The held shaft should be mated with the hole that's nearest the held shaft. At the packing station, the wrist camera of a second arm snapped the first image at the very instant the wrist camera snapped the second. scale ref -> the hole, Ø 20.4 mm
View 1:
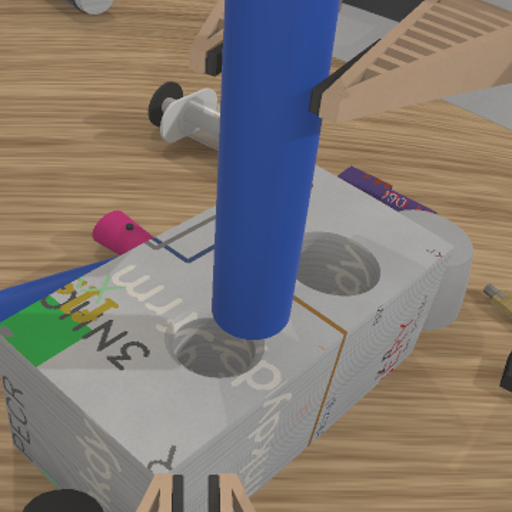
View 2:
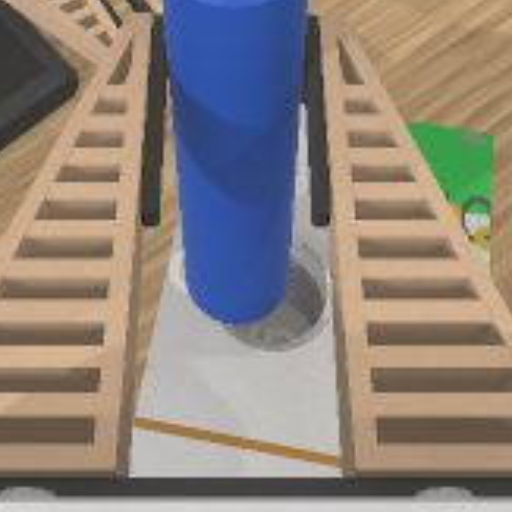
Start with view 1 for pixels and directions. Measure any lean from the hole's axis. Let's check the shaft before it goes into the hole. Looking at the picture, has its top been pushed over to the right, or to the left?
Left
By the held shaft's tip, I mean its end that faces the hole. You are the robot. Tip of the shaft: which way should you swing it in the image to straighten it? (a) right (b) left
b
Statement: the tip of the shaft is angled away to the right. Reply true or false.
true
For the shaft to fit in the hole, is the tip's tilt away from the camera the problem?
Yes
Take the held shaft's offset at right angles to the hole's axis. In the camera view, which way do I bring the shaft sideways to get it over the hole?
To the left
